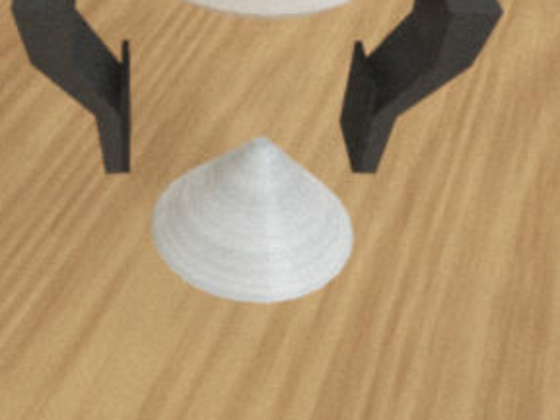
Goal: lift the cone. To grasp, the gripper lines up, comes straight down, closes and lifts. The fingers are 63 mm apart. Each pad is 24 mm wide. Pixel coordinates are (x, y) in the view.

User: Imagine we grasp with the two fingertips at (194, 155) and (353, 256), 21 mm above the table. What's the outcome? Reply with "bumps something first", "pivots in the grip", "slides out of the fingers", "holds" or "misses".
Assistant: slides out of the fingers
